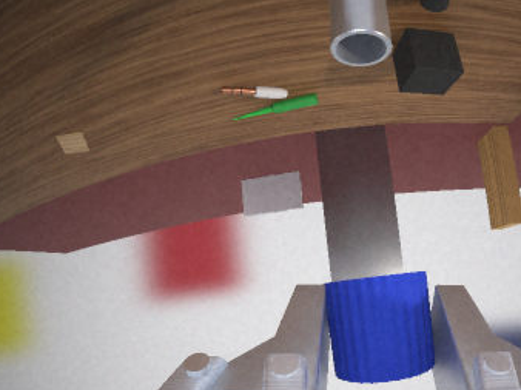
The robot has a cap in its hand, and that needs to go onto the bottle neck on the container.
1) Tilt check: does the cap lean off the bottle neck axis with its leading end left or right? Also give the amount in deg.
4.6 degrees left
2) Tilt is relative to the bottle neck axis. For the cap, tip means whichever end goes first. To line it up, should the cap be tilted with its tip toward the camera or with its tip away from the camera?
Tilt it 3.5° with its tip away from the camera.
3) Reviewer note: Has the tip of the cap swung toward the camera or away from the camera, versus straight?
The tip has swung 3.5° toward the camera.
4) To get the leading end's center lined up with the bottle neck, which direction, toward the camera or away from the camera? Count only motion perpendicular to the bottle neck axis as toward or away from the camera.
away
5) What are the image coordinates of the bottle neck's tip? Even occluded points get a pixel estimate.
(361,49)
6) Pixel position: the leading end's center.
(374,277)
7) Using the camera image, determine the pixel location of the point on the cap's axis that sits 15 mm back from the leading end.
(382,341)
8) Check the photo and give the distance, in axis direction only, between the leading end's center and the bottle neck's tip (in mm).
65.2
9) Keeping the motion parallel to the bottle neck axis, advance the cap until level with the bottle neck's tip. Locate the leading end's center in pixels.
(361,47)
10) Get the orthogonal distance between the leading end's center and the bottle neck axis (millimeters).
1.1
